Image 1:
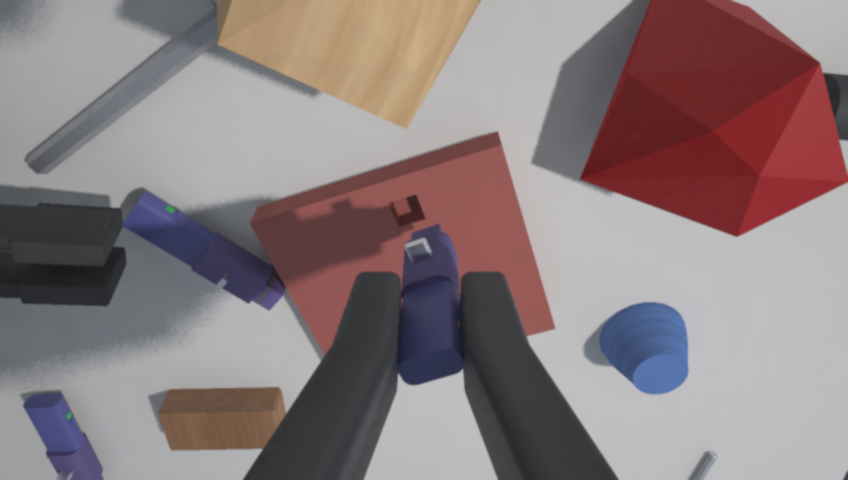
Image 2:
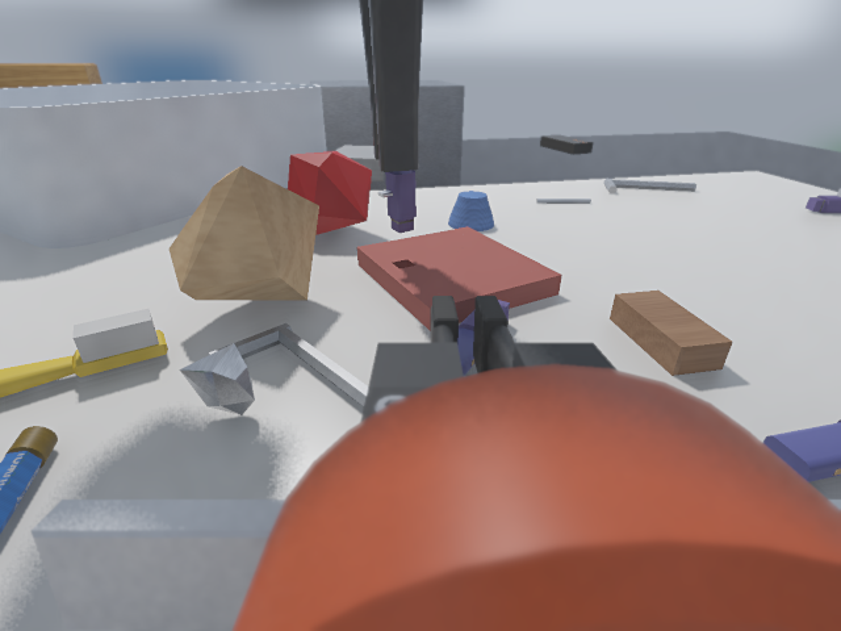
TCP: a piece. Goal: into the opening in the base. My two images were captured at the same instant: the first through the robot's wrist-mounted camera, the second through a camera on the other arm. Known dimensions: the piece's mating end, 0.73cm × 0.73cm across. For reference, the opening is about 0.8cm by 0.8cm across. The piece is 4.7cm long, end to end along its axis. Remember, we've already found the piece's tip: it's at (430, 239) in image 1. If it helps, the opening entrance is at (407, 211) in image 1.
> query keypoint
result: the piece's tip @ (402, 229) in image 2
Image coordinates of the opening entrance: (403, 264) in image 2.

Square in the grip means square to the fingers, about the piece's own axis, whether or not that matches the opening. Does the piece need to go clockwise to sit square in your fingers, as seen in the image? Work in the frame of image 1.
Yes

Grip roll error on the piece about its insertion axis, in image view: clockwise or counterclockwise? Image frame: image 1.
counterclockwise

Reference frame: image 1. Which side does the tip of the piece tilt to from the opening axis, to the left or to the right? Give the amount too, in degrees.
right, 1 degree

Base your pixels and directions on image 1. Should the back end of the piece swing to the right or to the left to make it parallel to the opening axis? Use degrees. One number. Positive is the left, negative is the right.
-1

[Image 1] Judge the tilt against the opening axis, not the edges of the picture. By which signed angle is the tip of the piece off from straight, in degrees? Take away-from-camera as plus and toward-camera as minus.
+2°

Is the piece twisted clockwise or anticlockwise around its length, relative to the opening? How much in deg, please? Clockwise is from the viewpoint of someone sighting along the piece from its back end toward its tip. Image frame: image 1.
anticlockwise, 3 degrees
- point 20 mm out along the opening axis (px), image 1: (405, 251)
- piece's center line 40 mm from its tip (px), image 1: (430, 343)
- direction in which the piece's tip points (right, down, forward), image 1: [0.00, -0.50, 0.87]
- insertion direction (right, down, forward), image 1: [-0.01, -0.52, 0.85]
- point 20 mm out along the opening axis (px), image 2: (402, 219)
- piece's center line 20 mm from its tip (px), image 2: (400, 183)
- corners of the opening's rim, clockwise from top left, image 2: (391, 262), (407, 259), (415, 265), (399, 268)
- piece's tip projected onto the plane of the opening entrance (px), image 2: (403, 258)
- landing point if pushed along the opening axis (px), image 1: (430, 213)

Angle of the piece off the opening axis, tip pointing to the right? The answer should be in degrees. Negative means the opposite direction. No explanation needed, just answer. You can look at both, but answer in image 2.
1
